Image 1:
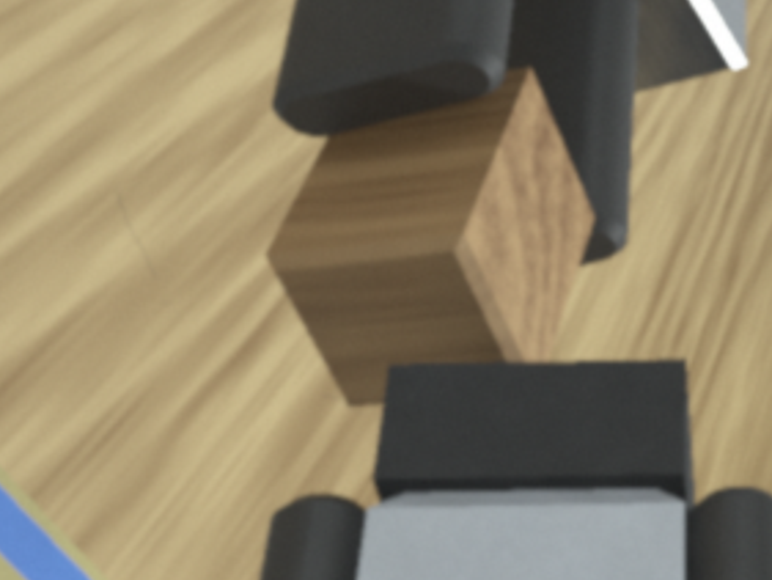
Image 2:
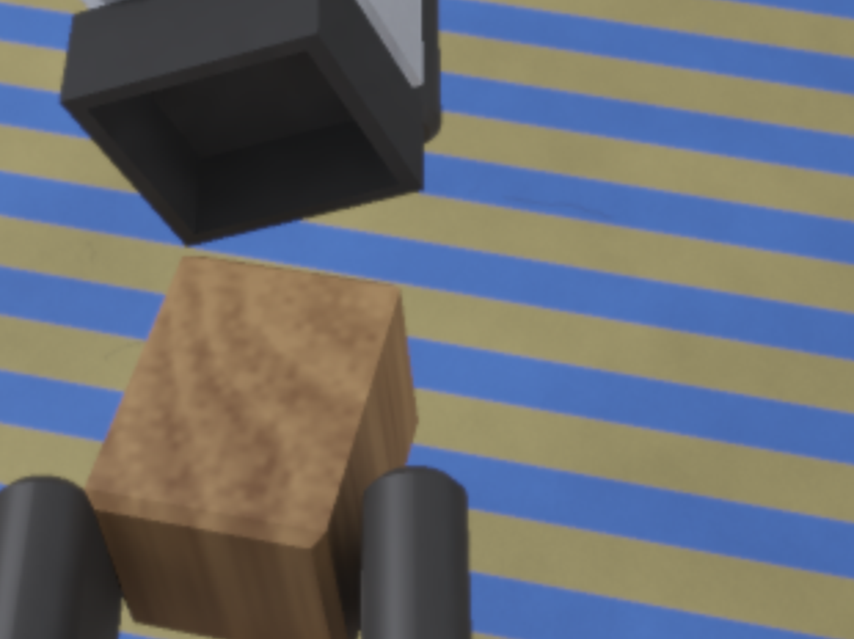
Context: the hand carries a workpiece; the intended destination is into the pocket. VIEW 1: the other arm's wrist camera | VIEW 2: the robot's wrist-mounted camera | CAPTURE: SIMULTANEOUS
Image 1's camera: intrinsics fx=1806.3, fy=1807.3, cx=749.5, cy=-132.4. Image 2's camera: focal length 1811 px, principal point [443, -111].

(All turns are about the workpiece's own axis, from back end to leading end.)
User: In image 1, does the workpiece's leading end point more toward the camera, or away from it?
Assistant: toward

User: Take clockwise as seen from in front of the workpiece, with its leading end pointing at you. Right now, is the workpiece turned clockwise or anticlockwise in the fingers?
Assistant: clockwise

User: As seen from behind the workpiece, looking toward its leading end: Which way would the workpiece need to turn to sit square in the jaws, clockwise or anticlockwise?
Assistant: clockwise

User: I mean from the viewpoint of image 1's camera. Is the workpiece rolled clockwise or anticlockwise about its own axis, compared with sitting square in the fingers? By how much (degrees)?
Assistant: clockwise, 3 degrees
